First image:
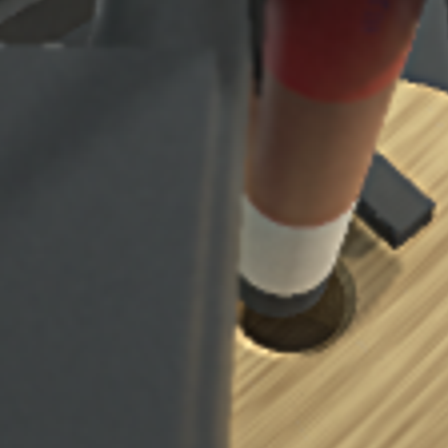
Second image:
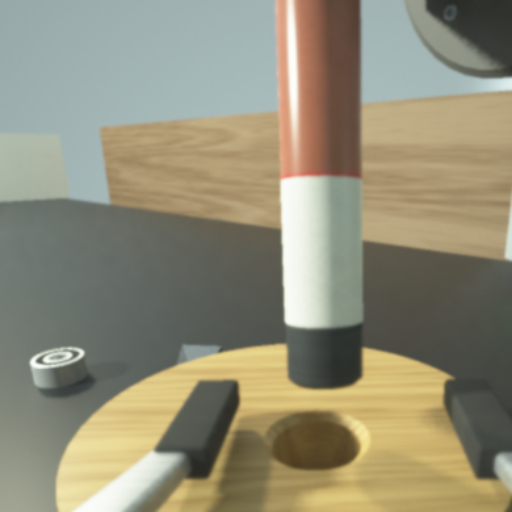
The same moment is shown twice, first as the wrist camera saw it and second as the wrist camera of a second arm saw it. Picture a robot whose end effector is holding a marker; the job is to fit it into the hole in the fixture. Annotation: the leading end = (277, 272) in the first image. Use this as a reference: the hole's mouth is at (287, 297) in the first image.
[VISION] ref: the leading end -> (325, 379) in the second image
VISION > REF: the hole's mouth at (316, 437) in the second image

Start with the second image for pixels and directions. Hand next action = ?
Tilt the marker's upper end 9 deg toward the camera, pivoting on its leading end. Move the marker 2 mm left. Then push it straight in.
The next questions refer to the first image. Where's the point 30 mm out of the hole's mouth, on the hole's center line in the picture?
(281, 221)
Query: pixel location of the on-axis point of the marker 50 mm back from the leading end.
(306, 148)
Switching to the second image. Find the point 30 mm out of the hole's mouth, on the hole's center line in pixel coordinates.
(315, 313)
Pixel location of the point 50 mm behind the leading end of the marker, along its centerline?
(321, 142)
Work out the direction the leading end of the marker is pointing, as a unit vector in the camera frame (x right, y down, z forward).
[0.02, 0.99, 0.16]
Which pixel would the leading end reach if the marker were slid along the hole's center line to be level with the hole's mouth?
(325, 436)
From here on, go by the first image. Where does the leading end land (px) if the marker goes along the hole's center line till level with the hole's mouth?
(280, 305)
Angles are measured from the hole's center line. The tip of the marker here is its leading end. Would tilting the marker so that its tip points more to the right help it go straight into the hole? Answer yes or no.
yes
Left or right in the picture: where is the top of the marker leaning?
Right
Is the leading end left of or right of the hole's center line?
Left
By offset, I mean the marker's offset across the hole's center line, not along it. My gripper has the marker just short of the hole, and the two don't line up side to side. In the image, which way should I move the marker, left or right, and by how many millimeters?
Right, 1 mm
